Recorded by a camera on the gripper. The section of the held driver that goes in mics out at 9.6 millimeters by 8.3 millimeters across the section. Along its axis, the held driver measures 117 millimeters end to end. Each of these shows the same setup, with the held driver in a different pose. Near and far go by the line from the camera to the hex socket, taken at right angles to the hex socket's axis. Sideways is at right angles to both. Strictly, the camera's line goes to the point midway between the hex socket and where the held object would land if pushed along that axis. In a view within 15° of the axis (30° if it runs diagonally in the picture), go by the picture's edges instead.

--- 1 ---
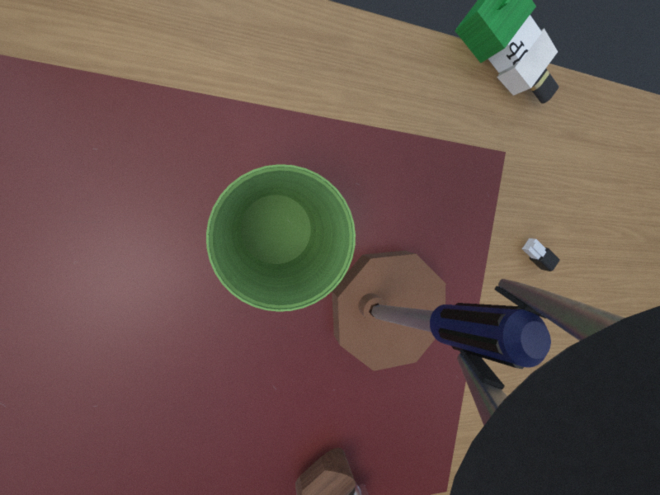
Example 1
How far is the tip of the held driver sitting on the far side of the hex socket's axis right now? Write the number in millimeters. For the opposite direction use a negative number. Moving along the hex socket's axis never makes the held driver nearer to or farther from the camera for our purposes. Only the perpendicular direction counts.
+0.1
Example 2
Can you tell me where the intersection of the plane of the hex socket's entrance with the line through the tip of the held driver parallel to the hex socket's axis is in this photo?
(375,310)
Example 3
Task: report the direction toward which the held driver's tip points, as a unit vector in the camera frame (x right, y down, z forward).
[-0.22, 0.15, 0.96]

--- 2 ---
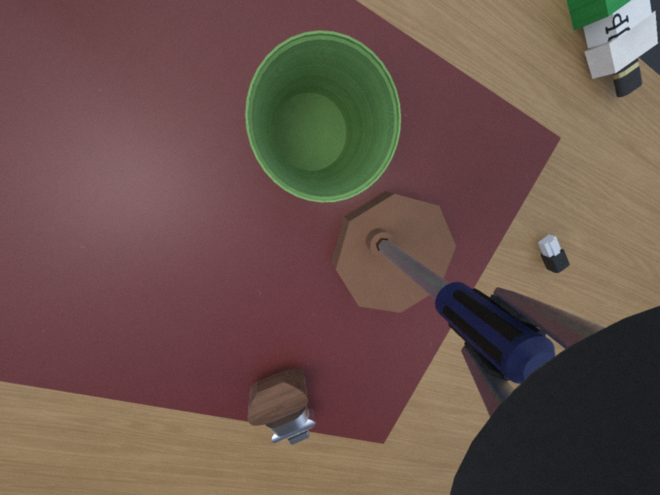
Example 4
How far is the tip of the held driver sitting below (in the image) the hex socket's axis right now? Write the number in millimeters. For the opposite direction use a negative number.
+0.1
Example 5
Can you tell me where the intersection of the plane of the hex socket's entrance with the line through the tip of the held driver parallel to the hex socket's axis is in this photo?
(382,244)
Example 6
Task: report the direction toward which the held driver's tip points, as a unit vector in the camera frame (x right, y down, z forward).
[-0.19, -0.29, 0.94]

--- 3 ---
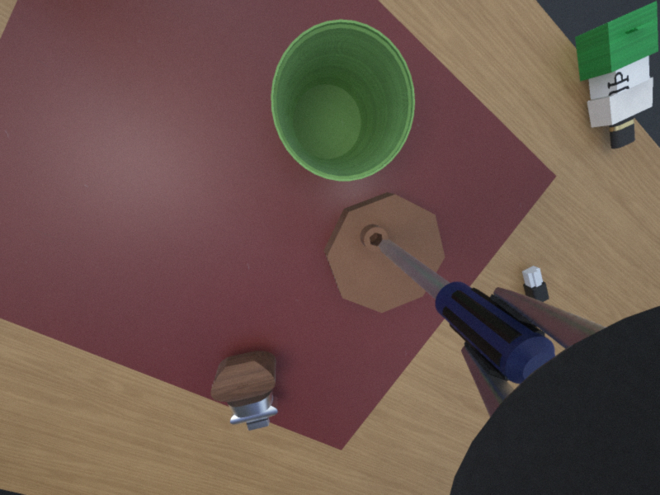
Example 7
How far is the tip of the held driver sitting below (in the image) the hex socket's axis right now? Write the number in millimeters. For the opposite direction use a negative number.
+1.4
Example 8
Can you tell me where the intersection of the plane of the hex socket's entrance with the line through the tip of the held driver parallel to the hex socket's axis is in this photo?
(379,241)
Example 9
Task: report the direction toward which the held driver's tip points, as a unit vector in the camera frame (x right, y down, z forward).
[-0.19, -0.30, 0.94]

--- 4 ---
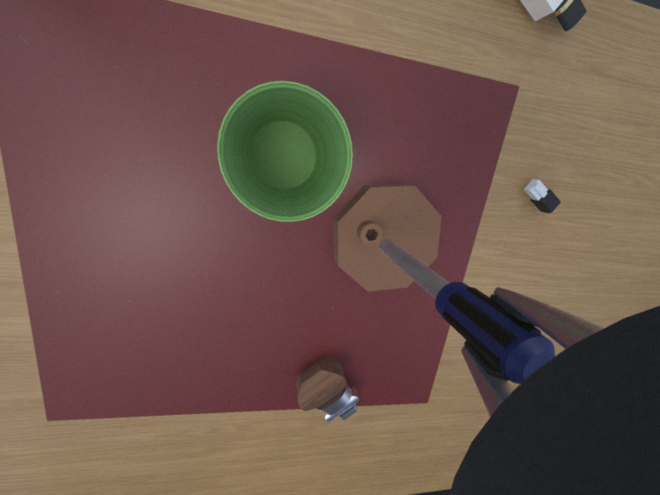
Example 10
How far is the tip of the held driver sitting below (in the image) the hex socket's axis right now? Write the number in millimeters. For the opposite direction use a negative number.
0.0
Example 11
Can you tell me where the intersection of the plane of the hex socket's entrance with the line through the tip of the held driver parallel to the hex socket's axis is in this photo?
(371,234)
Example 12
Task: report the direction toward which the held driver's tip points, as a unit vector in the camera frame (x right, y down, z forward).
[-0.19, -0.30, 0.94]

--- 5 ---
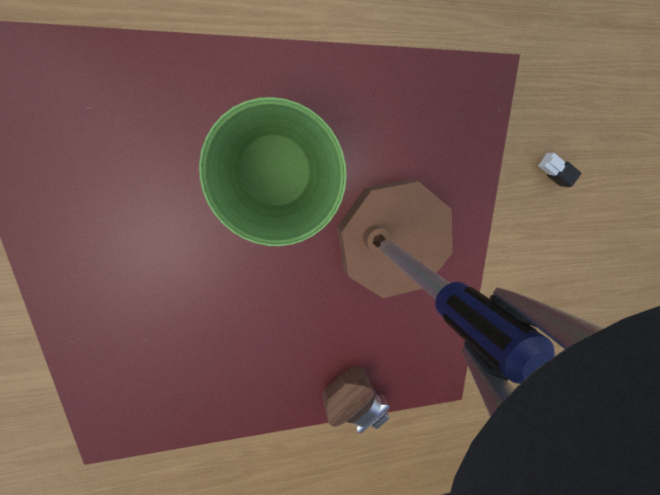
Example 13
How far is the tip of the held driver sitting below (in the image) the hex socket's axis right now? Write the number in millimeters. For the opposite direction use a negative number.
+0.1
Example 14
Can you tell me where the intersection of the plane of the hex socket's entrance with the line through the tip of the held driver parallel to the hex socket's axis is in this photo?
(379,240)
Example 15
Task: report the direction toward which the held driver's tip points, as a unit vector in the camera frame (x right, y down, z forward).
[-0.18, -0.29, 0.94]

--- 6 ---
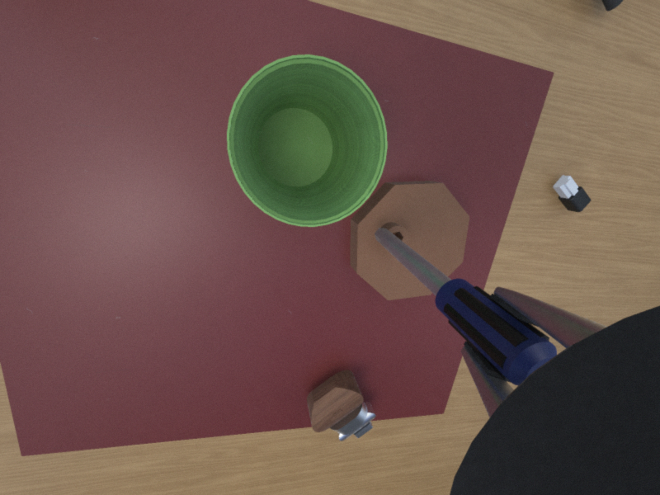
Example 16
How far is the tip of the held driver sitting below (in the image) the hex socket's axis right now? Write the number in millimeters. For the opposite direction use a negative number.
-4.2
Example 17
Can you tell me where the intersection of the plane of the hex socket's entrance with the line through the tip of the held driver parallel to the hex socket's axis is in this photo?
(380,233)
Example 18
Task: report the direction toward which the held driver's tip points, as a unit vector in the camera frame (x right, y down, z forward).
[-0.23, -0.37, 0.90]
